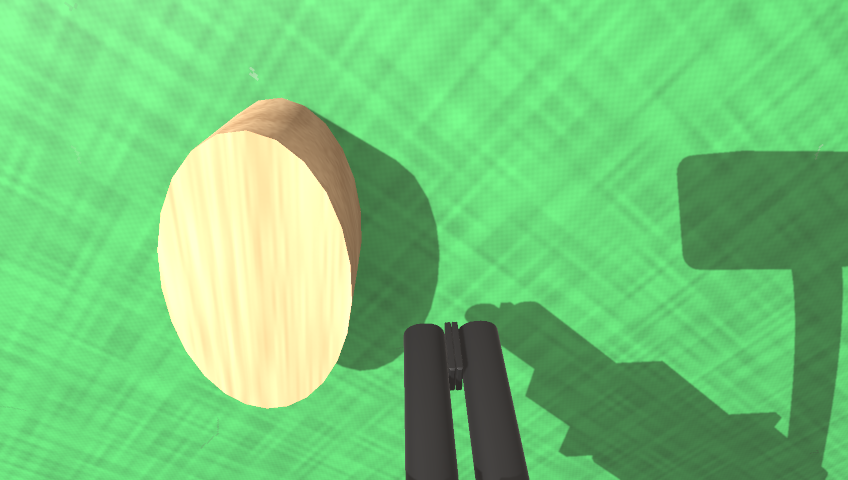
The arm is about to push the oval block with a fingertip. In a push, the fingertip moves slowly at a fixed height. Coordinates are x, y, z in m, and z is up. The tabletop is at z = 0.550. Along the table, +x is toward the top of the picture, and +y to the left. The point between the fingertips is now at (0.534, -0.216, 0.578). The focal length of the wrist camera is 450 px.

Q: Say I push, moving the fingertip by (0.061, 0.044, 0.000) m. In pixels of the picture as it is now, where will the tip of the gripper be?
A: (274, 142)

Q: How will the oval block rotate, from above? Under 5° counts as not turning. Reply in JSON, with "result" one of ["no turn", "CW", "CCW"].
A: {"result": "CCW"}
